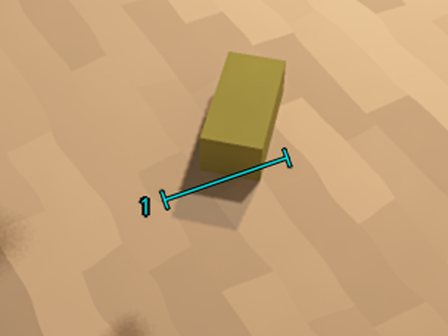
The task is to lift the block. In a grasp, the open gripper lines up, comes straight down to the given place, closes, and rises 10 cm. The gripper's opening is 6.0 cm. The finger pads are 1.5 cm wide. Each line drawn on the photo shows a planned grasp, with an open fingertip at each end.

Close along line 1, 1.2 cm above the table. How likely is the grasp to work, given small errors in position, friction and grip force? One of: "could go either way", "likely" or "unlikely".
unlikely
